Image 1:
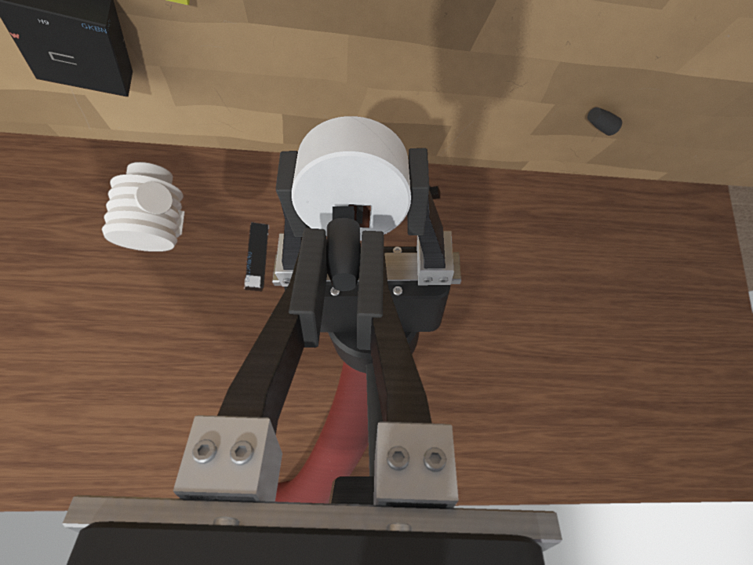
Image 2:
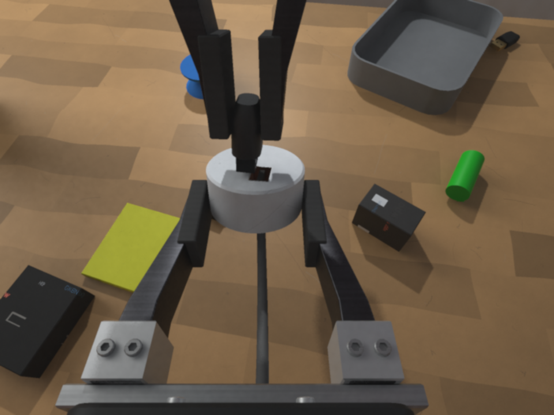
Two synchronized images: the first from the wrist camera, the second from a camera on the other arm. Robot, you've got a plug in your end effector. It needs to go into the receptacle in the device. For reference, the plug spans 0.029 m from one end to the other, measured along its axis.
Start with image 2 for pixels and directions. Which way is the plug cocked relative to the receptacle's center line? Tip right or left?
Left

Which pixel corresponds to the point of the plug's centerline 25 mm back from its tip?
[247, 108]

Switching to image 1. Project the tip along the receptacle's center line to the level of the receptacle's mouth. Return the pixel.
[343, 211]

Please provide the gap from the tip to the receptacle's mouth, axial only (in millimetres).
2 mm

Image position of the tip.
[343, 216]

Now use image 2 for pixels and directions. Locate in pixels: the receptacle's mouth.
[260, 173]

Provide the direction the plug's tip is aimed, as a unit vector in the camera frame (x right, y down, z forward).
[-0.06, 0.76, 0.65]

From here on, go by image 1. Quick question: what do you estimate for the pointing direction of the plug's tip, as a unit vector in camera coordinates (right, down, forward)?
[-0.05, -0.84, 0.54]

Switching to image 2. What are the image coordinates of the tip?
[247, 165]

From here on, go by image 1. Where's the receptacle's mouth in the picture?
[359, 216]

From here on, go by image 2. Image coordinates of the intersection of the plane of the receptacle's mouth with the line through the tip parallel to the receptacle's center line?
[247, 170]

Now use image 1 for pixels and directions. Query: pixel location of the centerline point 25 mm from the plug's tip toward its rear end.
[344, 273]

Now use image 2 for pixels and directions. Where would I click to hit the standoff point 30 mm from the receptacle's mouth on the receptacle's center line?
[260, 101]

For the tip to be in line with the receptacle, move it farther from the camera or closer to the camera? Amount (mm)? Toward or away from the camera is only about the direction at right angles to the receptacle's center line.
Closer, 3 mm

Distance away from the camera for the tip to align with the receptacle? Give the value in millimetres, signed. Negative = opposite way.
-3

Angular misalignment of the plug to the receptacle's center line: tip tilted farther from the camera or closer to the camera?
Farther

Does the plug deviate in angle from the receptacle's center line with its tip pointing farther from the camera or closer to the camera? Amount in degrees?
Farther, 4 degrees

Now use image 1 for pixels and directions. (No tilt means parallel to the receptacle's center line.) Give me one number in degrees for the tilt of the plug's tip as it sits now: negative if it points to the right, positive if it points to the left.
+3°
